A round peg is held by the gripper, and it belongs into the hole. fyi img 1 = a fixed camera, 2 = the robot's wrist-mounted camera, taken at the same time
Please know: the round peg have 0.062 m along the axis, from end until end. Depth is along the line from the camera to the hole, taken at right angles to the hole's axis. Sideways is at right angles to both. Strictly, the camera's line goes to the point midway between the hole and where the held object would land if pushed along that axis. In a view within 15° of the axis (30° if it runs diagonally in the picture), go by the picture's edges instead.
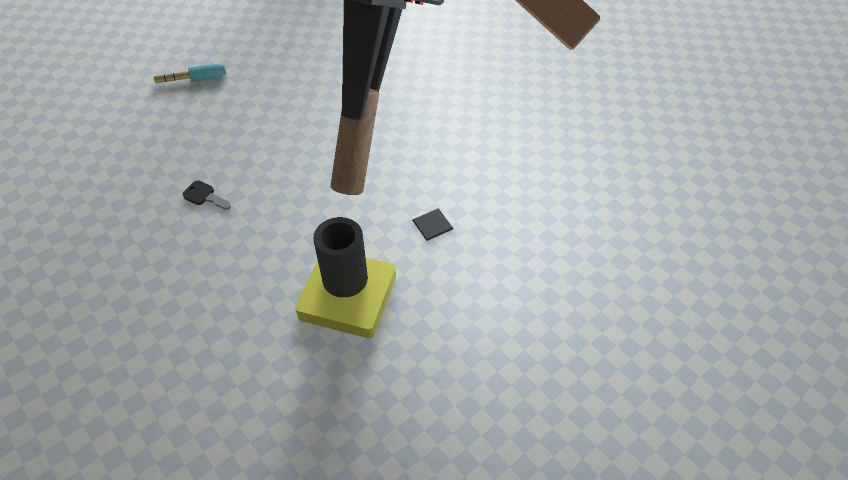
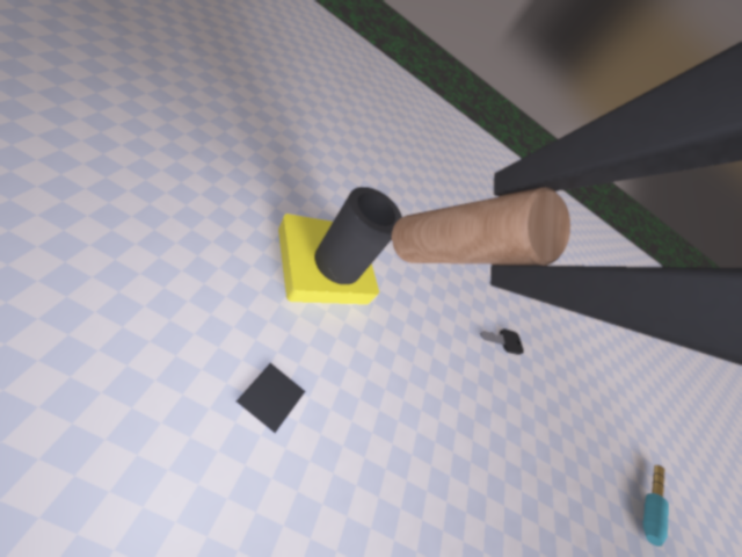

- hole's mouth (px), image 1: (338, 235)
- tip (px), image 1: (346, 190)
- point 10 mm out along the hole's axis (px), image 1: (336, 225)
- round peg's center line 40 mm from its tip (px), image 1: (356, 126)
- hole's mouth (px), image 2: (377, 209)
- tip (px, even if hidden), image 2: (410, 239)
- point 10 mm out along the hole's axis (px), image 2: (387, 194)
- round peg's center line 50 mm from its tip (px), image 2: (510, 229)
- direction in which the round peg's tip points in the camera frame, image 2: [-0.49, -0.05, 0.87]
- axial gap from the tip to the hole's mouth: 11.5 mm
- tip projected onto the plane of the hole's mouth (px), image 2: (396, 254)
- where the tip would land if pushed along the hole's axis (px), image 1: (348, 202)

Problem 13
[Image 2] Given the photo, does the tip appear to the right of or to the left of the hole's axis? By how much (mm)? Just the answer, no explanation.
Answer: right, 20.3 mm

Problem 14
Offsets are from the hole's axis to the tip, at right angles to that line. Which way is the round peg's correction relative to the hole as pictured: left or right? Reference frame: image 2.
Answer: Left

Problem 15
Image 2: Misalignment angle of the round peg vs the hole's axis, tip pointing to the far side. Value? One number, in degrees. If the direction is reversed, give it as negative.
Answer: 28

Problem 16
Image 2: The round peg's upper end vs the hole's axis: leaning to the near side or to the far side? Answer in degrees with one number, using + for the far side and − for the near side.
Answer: -28

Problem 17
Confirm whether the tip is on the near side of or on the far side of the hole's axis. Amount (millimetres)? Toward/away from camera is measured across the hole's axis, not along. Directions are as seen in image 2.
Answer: near side, 17.5 mm

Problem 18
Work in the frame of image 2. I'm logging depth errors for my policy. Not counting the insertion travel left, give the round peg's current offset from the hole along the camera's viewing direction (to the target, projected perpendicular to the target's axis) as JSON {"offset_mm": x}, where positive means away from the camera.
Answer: {"offset_mm": -17.5}
